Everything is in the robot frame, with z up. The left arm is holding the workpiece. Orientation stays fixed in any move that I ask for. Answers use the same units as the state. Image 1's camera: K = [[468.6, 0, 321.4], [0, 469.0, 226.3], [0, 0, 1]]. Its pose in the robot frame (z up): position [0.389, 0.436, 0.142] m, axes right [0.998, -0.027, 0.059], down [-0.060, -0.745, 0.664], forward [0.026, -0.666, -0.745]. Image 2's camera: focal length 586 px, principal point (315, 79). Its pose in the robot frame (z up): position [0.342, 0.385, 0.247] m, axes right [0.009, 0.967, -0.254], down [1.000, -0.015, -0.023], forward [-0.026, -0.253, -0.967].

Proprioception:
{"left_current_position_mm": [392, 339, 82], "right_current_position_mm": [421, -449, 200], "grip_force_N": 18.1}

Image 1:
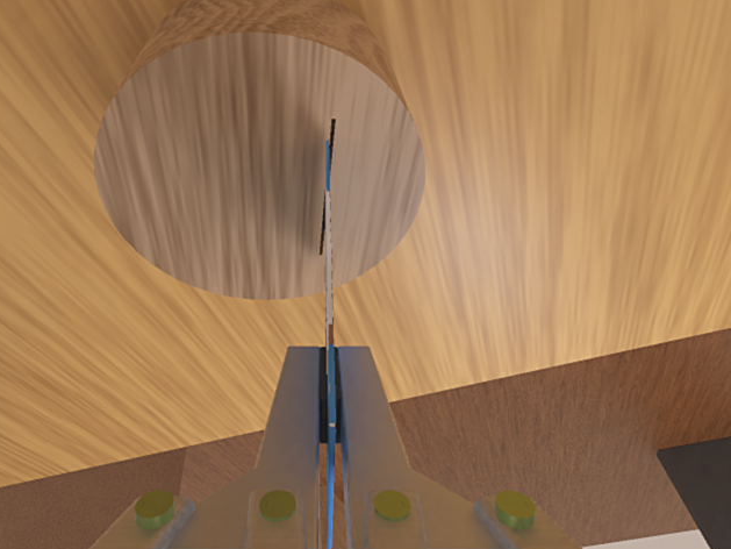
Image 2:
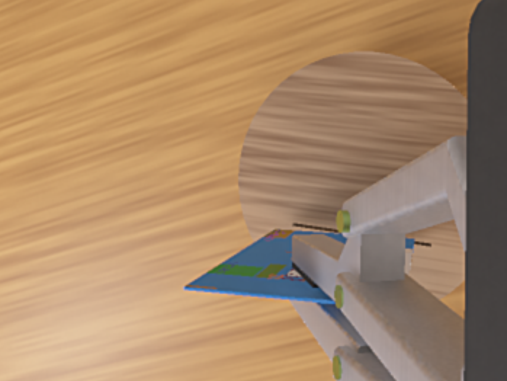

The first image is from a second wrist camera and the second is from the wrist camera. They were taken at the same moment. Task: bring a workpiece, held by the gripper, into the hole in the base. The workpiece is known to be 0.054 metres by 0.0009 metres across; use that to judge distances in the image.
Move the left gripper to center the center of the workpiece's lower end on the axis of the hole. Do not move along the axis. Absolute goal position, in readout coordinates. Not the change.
[392, 345, 82]
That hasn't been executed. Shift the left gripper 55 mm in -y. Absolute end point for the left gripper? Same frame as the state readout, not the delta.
[392, 284, 82]
